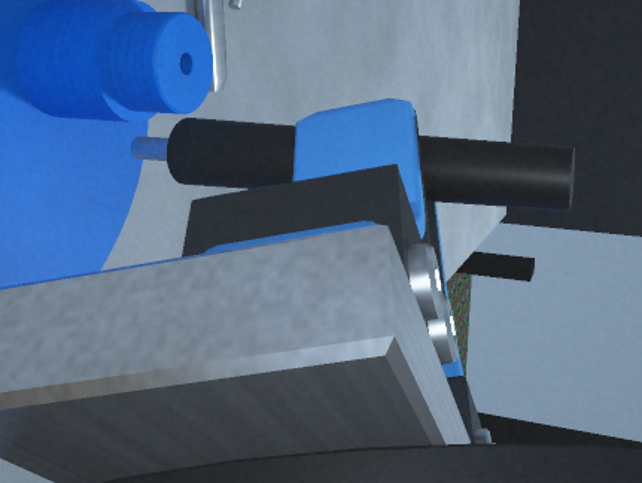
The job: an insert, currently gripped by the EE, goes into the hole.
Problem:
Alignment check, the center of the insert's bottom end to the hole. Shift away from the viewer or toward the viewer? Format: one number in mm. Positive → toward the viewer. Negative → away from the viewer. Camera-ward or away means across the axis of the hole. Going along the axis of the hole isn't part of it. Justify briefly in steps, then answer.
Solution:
Tip at (138, 147), hole at (186, 63)
Gap along the axis ≈ 1.5 mm
Pushed straight in, it lands at (129, 146)
Its miss has a component of 53.9 px toward the viewer
Scale that way ≈ 3.75 px/mm
Offset = 53.9 / 3.75 = 14.4 mm
Final answer: -14.4
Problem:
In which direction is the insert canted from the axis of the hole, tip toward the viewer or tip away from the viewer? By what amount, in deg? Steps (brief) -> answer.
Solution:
Tip at (138, 147)
50 mm back along its center line: (449, 170)
If it were straight, that would be at (451, 172)
The difference has a component of 2.2 px toward the viewer
At about 1.63 px/mm, that's 2.2 / 1.63 = 1.3 mm
Its rear end leans asin(1.3 / 50) = 1° that way, so its tip points away from the viewer
Final answer: away, 1°
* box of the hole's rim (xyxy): [180, 52, 192, 74]
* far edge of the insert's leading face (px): (145, 147)
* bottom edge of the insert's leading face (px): (137, 158)
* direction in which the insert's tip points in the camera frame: [-0.95, -0.07, 0.31]
